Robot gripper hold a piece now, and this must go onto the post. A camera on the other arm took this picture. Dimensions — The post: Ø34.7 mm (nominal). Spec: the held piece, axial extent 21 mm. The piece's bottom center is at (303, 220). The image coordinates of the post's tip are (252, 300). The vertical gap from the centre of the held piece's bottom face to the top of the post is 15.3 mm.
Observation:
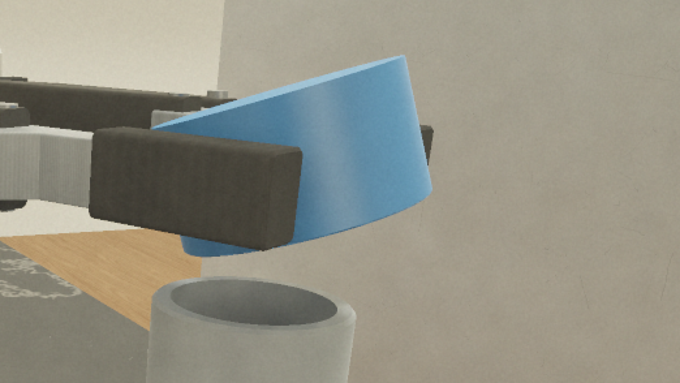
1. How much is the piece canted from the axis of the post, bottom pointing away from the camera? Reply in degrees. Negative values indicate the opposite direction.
-1

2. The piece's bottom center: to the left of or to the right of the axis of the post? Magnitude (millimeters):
Right, 6.8 mm

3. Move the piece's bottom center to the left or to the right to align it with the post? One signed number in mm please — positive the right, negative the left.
-6.8

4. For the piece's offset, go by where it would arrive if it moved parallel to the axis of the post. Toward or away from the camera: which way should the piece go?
Away from the camera

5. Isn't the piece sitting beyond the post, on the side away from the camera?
No

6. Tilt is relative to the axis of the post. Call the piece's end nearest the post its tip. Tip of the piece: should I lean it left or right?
Left.

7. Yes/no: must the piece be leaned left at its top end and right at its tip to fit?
no

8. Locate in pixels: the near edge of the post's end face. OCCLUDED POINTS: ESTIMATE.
(247, 328)

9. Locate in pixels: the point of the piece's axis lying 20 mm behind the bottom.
(275, 99)

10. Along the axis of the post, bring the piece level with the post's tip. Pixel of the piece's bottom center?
(292, 309)
